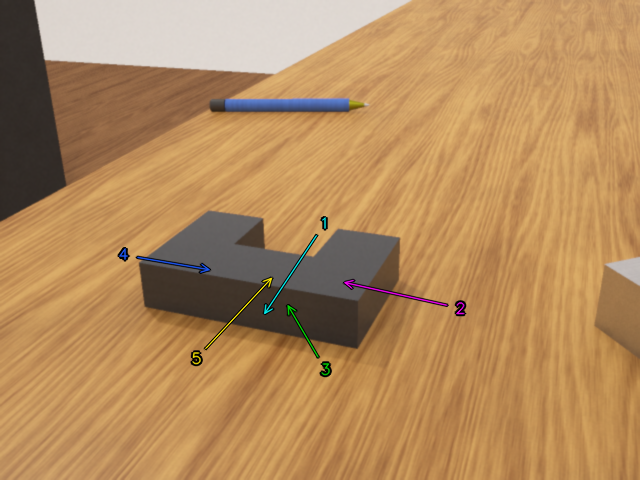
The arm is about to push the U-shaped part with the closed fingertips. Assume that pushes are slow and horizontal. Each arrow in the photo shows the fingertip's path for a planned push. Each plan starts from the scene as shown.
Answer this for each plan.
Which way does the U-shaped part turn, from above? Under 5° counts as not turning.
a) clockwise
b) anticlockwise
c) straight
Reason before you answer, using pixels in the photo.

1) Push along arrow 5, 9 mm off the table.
Center of mass: (271, 275)
Path: (205, 348) to (271, 278)
Looking along the push, its line passes 1 mm right of the center of mass.
That leaves almost no lever to turn it.
Answer: c

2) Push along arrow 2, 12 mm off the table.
Center of mass: (271, 275)
Path: (446, 305) to (344, 282)
Looking along the push, its line passes 3 mm right of the center of mass.
That leaves almost no lever to turn it.
Answer: c
